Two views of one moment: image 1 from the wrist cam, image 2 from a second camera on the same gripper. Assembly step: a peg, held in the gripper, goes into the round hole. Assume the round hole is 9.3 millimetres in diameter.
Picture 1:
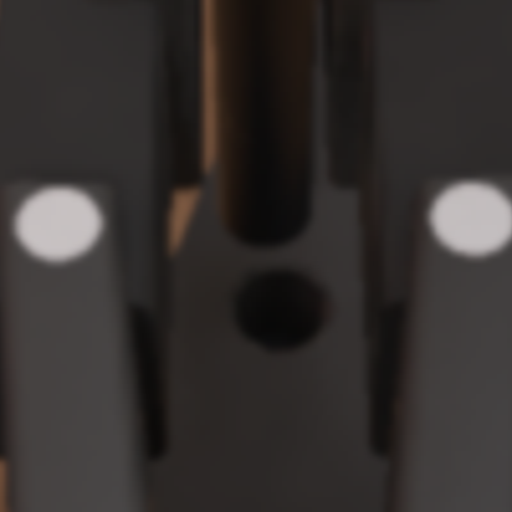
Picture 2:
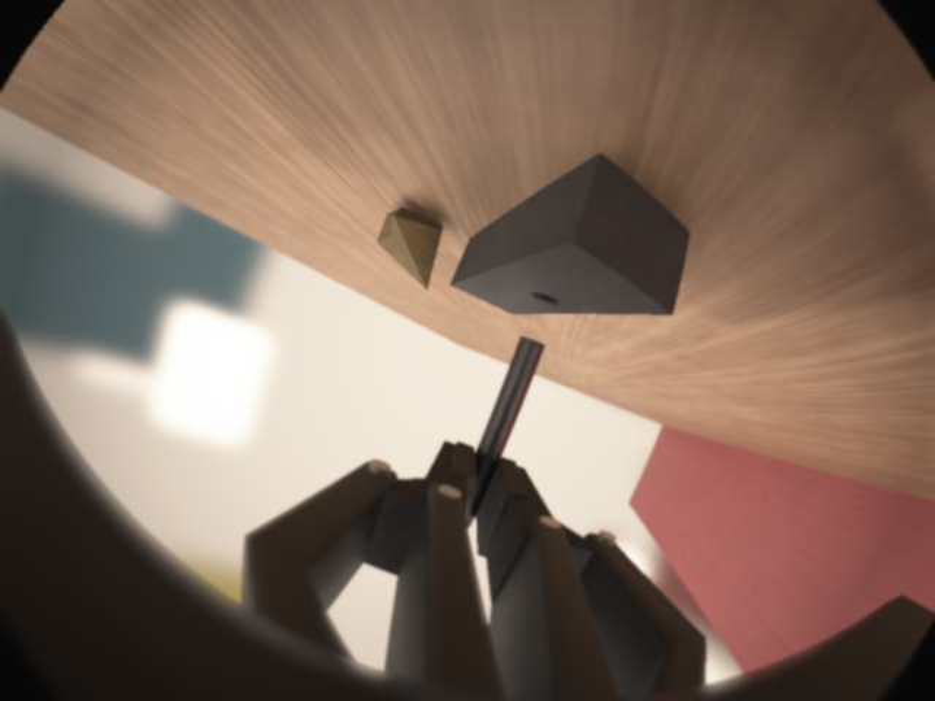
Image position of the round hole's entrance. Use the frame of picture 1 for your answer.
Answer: (280, 306)
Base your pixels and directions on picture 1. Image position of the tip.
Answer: (265, 209)
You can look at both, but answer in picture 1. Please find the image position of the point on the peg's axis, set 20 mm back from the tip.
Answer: (264, 81)
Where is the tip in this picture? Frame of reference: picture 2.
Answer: (532, 340)
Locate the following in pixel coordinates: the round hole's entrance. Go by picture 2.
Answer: (545, 299)
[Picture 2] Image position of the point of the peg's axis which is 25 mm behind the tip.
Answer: (505, 413)
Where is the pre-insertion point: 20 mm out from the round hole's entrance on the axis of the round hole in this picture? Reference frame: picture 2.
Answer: (522, 357)
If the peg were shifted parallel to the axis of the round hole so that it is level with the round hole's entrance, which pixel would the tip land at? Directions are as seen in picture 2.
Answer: (547, 302)
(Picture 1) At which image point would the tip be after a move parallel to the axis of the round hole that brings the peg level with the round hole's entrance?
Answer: (264, 280)
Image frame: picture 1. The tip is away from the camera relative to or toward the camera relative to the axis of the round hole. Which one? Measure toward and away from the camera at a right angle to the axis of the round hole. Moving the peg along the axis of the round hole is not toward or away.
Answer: away
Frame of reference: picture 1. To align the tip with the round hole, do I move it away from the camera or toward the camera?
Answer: toward
